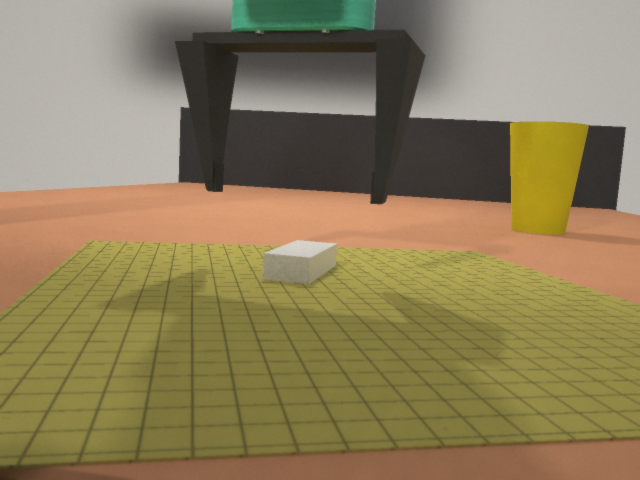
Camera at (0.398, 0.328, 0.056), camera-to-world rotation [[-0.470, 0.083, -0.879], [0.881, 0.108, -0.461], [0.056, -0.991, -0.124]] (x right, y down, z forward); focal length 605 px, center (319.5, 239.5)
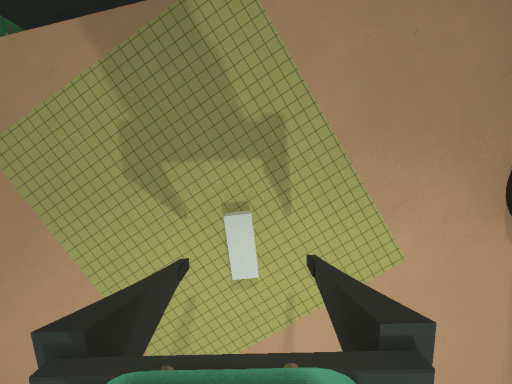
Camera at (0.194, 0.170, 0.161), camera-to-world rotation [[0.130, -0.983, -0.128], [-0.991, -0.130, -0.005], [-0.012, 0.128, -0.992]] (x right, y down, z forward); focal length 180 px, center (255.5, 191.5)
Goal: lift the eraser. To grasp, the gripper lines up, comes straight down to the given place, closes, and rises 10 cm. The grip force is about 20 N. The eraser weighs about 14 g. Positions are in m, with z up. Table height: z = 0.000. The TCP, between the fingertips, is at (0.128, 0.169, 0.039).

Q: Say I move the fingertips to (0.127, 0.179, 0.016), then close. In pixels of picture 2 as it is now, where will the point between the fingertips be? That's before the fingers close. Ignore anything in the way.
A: (236, 247)

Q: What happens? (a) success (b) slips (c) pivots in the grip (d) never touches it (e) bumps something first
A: d

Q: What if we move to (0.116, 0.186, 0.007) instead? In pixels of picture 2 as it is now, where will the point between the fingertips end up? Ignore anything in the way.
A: (229, 252)

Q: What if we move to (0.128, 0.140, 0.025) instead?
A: (284, 257)

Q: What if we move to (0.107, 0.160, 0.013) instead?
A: (256, 269)

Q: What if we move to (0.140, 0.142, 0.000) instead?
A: (280, 232)

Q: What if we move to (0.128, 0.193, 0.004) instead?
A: (223, 238)

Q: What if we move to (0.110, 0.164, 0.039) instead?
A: (250, 284)

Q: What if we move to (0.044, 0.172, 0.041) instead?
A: (229, 364)
